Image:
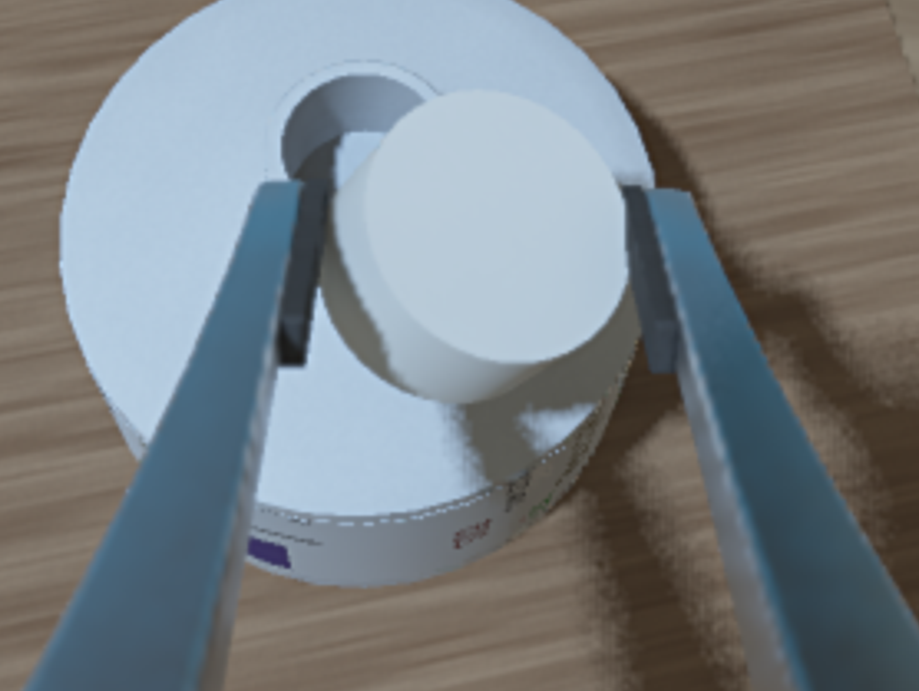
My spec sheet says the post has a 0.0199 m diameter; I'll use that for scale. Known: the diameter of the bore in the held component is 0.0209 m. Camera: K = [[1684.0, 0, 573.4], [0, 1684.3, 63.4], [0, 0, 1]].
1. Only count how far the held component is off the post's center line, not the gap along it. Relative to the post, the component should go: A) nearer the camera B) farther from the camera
B
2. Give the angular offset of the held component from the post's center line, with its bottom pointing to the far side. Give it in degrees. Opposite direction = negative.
+2
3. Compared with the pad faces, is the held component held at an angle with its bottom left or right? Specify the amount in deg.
20° left
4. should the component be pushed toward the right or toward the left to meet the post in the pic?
toward the left
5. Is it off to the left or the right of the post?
right
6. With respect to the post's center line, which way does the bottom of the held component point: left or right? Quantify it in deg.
20° left
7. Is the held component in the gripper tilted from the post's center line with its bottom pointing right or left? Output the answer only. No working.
Left
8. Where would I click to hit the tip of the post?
(362,144)
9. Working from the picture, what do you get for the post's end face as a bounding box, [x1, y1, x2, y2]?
[262, 58, 460, 235]
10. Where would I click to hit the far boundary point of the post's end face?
(363,58)
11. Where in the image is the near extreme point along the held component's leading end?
(444,403)
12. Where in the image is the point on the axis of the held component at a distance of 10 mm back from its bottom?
(487,234)
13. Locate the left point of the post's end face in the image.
(262,145)
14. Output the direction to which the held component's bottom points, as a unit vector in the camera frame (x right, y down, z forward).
[-0.43, 0.42, 0.80]
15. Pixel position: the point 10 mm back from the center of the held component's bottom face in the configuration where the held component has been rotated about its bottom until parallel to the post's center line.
(446,228)
